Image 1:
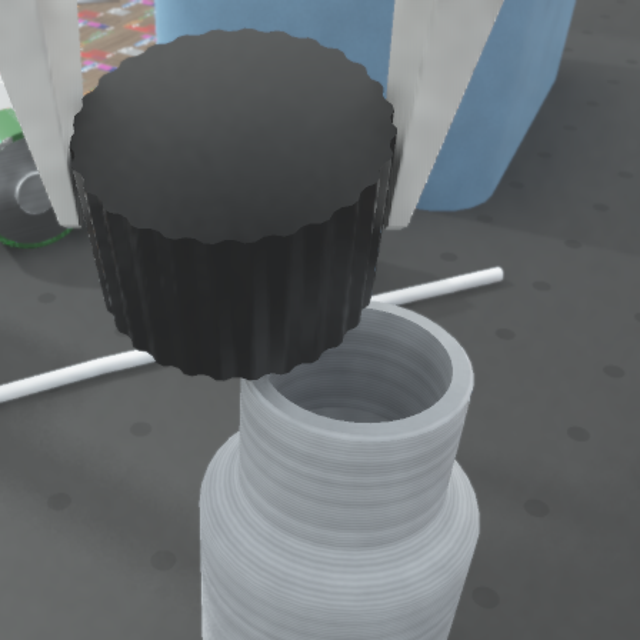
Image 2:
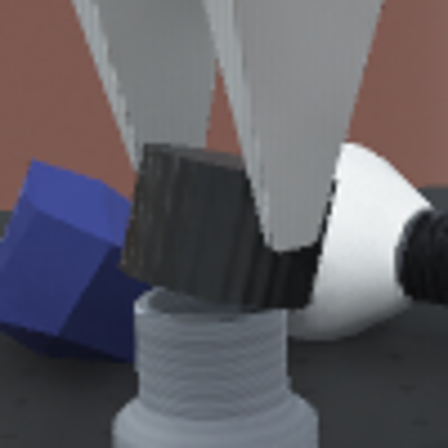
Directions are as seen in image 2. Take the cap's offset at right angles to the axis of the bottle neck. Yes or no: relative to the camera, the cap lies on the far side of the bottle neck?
No

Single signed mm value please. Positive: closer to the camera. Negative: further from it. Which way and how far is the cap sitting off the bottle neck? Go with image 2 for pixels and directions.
16

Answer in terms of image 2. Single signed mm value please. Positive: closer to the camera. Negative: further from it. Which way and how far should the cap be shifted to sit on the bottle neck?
-16

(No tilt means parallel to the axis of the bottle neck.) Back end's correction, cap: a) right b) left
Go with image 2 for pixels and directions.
b

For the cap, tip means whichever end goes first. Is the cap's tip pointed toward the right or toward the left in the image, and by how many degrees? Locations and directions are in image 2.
Toward the left, 14.2°

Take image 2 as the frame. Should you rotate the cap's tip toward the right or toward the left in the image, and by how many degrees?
Toward the right, 14.2°

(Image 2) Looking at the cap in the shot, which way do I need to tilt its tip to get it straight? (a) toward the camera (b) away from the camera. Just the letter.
b

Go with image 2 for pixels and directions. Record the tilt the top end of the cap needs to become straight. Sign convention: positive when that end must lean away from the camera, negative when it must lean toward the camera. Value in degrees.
-6.4°

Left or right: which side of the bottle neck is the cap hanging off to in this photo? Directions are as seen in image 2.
right
